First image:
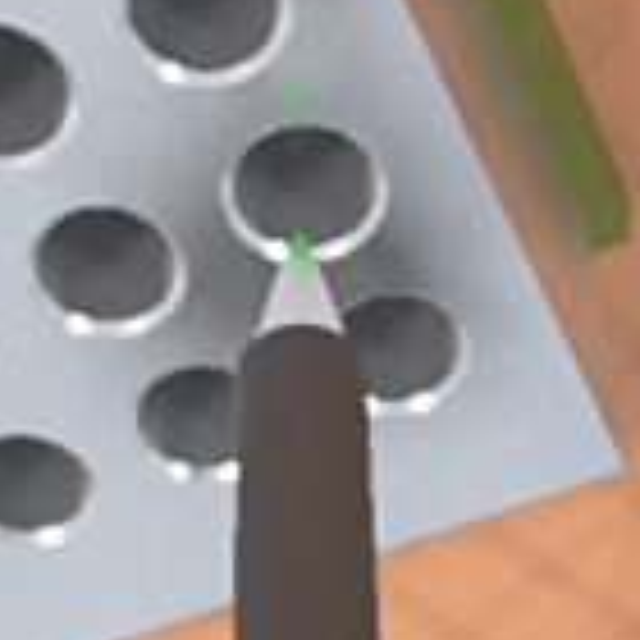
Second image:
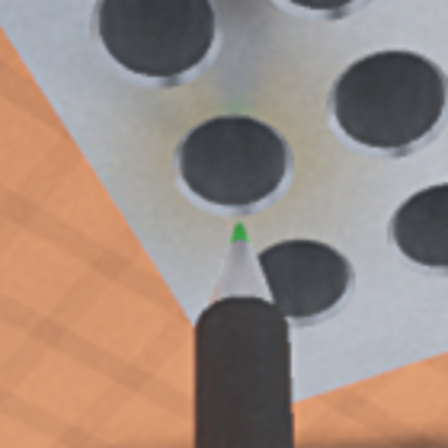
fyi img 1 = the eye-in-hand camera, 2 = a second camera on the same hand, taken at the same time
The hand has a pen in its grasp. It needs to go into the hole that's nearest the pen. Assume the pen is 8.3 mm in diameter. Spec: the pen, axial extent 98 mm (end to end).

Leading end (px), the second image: (239, 225)
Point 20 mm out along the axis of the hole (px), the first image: (309, 381)
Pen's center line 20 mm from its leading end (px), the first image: (302, 438)
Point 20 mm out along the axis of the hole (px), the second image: (235, 314)
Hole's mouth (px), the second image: (233, 167)
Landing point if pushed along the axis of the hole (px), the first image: (297, 178)

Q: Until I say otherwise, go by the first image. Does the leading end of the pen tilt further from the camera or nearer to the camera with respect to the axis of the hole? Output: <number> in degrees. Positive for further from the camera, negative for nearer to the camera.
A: 0.0

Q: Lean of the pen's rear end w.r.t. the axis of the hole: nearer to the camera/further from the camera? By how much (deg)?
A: 0.0 deg
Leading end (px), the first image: (298, 239)
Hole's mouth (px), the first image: (304, 193)
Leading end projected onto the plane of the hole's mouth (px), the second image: (238, 177)
